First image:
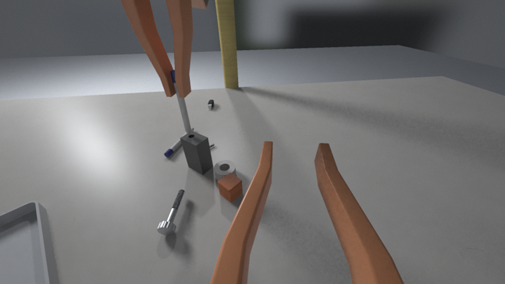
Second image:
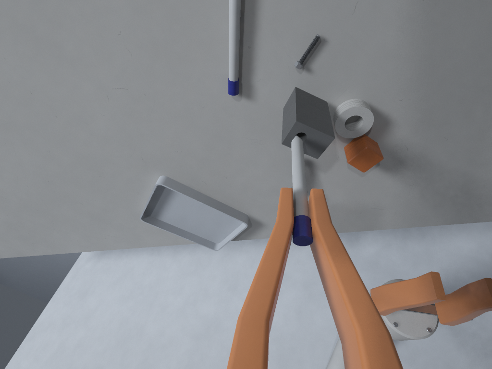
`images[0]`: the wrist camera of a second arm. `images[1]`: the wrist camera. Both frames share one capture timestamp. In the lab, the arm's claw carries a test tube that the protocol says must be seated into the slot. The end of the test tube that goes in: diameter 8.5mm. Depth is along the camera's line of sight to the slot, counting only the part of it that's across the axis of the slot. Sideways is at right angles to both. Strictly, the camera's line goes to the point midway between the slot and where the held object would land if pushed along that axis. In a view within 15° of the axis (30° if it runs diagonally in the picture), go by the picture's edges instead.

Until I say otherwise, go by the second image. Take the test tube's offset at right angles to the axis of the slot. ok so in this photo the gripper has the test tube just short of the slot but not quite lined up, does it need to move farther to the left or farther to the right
farther to the right
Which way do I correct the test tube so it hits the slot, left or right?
right
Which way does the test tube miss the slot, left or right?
left
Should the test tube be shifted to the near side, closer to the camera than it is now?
No
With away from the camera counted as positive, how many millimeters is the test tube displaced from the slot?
-1.8 mm
